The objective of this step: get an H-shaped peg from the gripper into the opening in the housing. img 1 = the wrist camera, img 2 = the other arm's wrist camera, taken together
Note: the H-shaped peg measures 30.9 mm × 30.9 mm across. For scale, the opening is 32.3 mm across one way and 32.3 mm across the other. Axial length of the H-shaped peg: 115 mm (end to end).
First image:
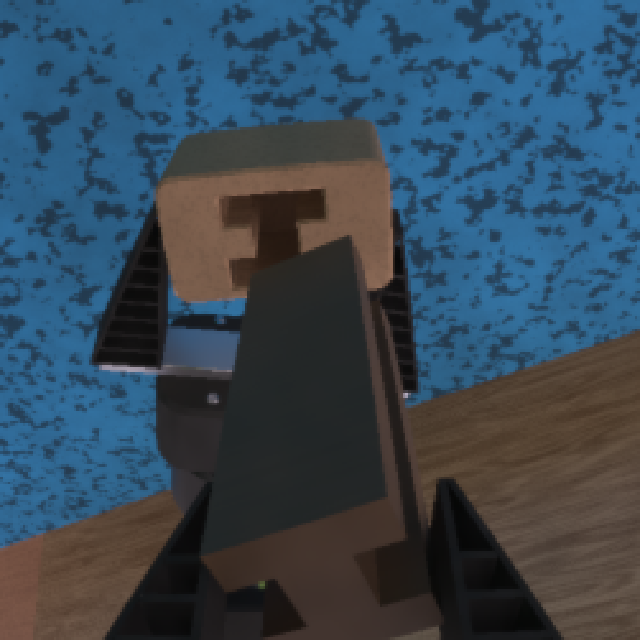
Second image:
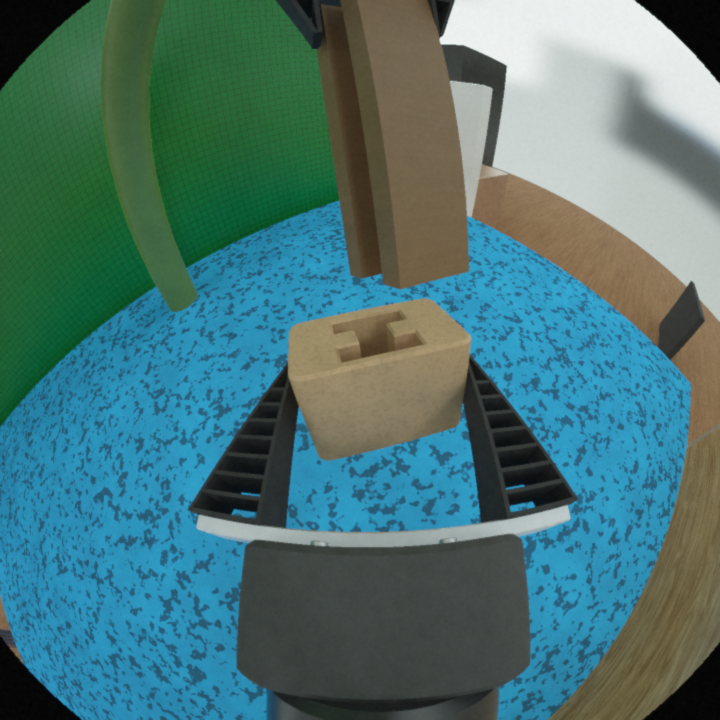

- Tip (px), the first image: (321, 298)
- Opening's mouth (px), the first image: (275, 240)
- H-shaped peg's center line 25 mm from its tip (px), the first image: (322, 337)
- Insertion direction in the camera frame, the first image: [0.03, -0.69, 0.72]
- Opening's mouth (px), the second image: (373, 331)
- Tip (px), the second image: (408, 272)
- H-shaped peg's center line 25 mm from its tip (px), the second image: (401, 203)
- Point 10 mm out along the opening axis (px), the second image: (370, 310)
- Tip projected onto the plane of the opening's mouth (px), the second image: (411, 334)
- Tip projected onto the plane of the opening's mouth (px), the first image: (320, 259)

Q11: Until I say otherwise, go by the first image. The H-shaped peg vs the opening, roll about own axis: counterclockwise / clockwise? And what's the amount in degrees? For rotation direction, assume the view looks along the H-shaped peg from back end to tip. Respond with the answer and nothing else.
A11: 19.0° counterclockwise

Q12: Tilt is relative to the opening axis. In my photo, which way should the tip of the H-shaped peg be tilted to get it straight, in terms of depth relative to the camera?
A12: Toward the camera

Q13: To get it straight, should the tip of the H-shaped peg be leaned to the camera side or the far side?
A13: Lean it 5.4° to the camera side.

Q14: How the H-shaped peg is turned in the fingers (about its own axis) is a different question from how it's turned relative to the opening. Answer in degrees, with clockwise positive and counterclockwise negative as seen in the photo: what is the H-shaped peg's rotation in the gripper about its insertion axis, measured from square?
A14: -21.8°

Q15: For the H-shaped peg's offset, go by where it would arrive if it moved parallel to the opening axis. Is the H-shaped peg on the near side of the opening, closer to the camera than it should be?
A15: No

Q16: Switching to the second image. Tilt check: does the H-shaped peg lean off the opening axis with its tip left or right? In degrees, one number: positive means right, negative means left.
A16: 0.8
